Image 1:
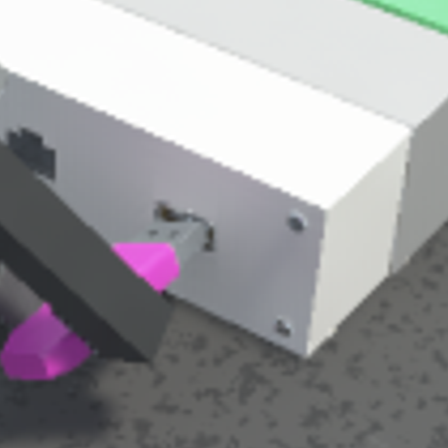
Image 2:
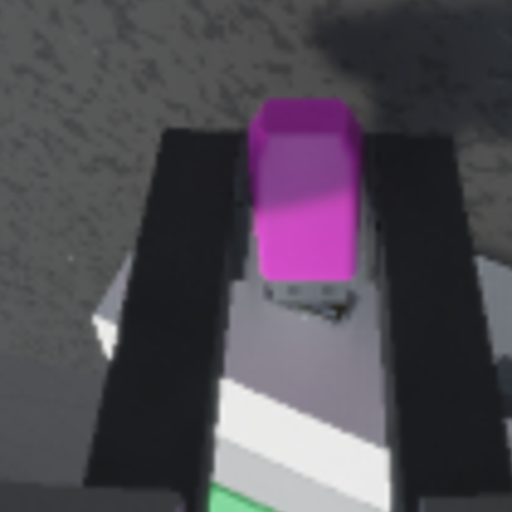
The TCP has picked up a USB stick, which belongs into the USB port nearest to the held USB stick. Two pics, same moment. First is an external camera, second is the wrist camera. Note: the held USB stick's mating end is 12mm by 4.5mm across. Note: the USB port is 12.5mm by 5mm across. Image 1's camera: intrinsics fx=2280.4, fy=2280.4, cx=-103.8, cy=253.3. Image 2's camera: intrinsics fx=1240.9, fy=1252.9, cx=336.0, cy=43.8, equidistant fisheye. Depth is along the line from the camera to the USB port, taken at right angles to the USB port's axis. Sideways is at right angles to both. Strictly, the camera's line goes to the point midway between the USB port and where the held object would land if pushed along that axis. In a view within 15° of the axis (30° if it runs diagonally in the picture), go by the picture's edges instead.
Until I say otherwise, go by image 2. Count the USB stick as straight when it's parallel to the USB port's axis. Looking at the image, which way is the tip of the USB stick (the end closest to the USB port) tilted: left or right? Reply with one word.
right

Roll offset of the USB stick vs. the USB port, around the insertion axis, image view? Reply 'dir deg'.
ccw 24

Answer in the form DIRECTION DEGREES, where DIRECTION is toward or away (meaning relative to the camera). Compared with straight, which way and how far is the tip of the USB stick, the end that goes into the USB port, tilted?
away 2

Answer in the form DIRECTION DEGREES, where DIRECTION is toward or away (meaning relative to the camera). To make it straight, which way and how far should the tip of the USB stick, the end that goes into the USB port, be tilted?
toward 2

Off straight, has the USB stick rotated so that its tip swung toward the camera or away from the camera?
Away from the camera
